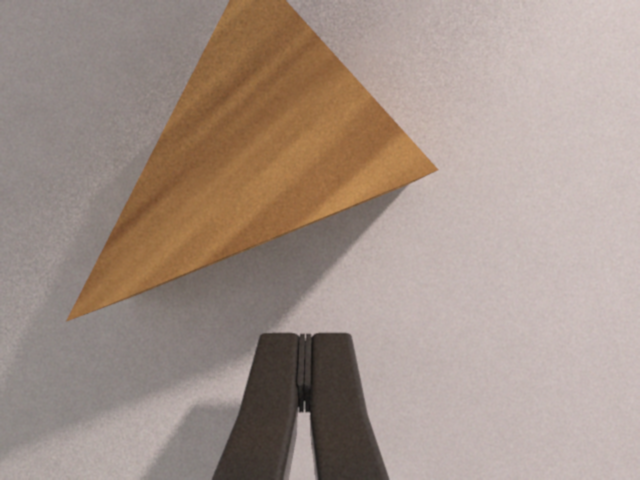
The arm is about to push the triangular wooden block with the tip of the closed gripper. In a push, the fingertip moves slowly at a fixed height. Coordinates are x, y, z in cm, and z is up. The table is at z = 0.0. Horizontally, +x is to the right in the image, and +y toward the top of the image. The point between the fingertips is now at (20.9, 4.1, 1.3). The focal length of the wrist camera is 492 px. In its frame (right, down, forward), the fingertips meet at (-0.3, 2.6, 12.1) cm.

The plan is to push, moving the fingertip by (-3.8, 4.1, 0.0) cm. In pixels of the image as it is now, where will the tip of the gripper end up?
(150, 178)

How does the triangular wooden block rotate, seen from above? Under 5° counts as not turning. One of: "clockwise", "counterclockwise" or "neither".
clockwise

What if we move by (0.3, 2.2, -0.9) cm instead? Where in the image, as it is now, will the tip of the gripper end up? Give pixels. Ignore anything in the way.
(317, 256)

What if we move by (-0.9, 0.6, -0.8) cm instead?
(271, 317)

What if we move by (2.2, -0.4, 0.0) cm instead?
(396, 361)

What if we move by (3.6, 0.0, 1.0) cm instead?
(465, 357)

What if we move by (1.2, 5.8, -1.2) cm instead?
(351, 119)
